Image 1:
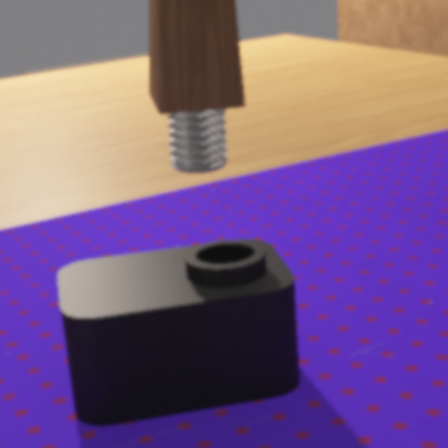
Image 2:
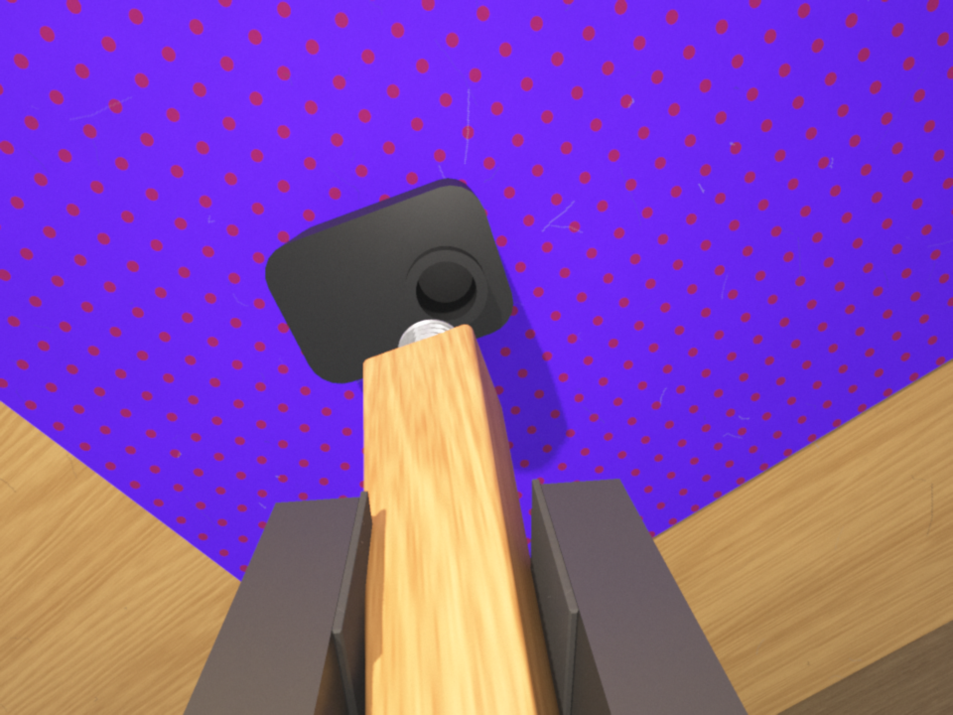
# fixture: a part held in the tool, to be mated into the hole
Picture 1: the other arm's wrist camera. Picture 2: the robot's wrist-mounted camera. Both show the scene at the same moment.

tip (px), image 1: (199, 164)
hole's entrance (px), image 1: (225, 253)
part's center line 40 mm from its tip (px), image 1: (191, 16)
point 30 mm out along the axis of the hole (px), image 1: (217, 151)
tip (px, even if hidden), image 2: (431, 349)
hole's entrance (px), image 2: (446, 291)
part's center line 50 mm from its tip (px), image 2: (446, 497)
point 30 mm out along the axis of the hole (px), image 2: (449, 327)
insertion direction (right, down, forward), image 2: [-0.07, -0.39, 0.92]
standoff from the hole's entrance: 28 mm
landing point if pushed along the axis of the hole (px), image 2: (432, 312)
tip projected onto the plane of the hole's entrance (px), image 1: (207, 261)
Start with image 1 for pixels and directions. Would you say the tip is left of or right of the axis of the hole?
left
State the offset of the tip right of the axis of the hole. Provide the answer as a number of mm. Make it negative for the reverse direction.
-5
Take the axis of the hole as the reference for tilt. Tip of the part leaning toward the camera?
No
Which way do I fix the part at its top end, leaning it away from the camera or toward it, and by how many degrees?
Away from the camera, 5°
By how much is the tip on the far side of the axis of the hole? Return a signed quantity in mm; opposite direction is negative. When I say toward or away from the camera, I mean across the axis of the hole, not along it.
-5
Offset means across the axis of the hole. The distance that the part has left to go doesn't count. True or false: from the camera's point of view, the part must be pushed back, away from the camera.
True
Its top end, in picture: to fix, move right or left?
left
